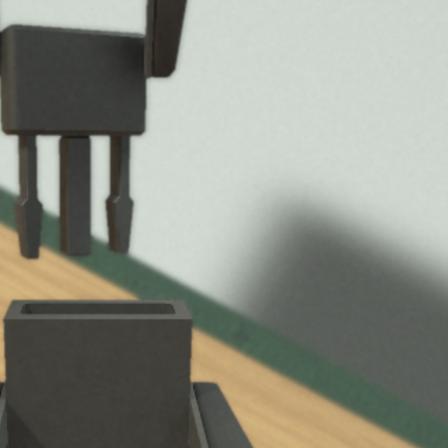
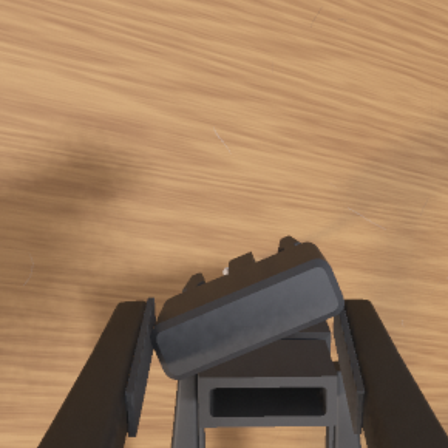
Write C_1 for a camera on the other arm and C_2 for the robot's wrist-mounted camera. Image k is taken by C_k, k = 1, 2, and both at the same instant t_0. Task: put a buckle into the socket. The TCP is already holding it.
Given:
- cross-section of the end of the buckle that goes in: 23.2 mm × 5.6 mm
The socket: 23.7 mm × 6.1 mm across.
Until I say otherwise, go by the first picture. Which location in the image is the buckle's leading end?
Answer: [75, 254]

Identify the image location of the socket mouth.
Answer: [98, 308]

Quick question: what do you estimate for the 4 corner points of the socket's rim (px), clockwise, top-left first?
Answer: [23, 303], [172, 303], [176, 314], [19, 314]

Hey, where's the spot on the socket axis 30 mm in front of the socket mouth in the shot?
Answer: [98, 108]

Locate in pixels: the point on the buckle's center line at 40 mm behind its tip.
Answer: [74, 36]

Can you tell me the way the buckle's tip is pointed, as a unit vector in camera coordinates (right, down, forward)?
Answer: [0.00, 0.98, 0.22]

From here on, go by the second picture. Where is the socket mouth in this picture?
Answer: [268, 402]

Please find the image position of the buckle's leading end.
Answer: [245, 268]

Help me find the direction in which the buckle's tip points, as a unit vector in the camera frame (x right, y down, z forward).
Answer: [-0.03, -0.09, 1.00]

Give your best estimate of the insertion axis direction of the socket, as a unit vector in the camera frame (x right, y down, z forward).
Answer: [-0.03, -0.13, 0.99]

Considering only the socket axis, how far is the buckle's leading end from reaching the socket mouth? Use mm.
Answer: 2.8 mm

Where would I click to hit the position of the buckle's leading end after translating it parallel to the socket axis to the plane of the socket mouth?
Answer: [245, 265]

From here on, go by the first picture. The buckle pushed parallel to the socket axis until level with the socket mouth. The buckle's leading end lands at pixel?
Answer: [75, 268]

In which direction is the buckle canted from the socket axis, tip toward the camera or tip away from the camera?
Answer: toward

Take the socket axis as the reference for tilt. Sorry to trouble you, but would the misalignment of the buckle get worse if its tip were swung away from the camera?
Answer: No

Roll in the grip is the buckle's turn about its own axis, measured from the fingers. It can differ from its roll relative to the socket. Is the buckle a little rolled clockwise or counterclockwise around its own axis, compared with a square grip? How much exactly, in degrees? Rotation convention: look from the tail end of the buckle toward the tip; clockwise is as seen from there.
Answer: counterclockwise, 22°

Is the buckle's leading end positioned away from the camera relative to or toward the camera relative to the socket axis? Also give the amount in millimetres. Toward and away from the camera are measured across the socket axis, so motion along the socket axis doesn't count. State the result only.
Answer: away, 28.2 mm

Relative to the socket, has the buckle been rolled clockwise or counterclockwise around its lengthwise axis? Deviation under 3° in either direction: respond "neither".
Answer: counterclockwise

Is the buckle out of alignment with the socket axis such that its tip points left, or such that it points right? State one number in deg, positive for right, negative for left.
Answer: 0

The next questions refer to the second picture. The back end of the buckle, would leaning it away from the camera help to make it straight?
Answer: Yes

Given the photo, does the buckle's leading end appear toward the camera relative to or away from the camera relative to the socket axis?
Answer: toward

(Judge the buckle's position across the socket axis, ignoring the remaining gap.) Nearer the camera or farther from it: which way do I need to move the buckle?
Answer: Farther from it.
